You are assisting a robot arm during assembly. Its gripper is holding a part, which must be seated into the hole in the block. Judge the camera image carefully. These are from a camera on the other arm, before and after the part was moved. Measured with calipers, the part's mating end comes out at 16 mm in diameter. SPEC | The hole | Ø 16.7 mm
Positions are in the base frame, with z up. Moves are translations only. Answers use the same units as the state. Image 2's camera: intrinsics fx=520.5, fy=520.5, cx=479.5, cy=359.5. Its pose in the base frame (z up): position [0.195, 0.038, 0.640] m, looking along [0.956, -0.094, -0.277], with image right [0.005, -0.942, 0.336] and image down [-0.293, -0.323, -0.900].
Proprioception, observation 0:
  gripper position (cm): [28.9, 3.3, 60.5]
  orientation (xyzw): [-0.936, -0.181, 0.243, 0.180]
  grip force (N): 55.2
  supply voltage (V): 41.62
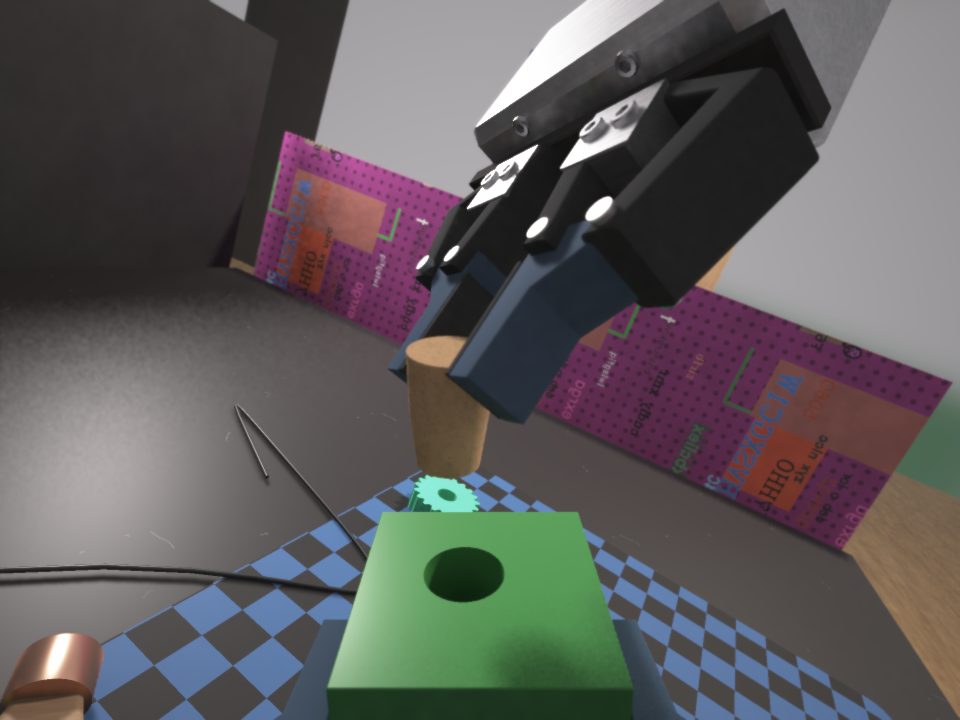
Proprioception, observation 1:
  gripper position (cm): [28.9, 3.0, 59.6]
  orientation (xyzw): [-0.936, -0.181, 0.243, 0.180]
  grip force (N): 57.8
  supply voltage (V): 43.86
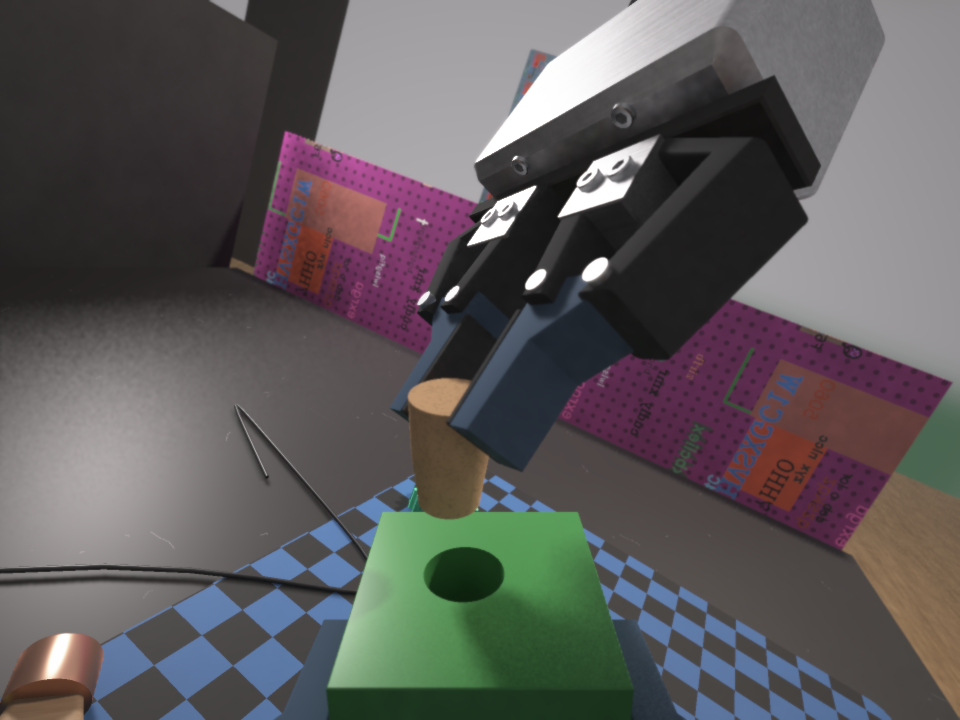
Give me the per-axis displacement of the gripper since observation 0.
[0.0, -0.3, -0.9]

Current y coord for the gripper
3.0 cm

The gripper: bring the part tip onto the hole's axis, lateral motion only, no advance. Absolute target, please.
[28.2, 2.7, 59.7]
